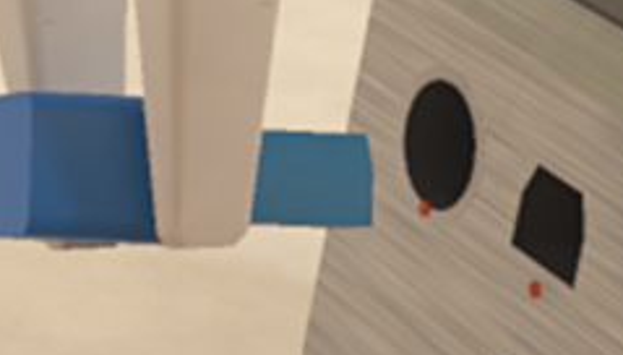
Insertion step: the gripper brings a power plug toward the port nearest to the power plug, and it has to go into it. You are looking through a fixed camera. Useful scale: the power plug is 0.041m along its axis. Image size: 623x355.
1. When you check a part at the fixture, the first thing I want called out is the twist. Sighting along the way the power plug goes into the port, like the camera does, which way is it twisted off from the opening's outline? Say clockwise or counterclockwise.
counterclockwise

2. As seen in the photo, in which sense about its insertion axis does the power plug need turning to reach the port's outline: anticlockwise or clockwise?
clockwise

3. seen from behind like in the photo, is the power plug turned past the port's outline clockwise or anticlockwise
anticlockwise

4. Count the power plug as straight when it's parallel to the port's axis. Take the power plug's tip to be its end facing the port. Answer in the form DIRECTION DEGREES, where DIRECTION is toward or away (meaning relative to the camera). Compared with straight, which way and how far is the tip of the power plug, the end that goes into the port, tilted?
toward 8.1

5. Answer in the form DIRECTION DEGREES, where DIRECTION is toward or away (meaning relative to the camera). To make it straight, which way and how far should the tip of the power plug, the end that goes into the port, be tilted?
away 8.1

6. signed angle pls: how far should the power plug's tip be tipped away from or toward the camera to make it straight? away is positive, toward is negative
+8.1°

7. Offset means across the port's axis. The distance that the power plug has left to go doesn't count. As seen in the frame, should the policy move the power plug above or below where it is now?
Below

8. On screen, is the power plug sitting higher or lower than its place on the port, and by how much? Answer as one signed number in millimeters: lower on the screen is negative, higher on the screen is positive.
+4.8 mm

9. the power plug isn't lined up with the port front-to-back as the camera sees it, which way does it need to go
forward, toward the camera

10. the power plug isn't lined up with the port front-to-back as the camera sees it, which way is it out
back, away from the camera

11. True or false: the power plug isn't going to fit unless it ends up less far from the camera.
True

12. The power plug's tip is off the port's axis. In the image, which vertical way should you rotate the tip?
Up

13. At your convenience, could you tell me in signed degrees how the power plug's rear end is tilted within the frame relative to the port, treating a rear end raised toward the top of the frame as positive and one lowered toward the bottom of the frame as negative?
+2.7°

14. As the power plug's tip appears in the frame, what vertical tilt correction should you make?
Tip tilted up
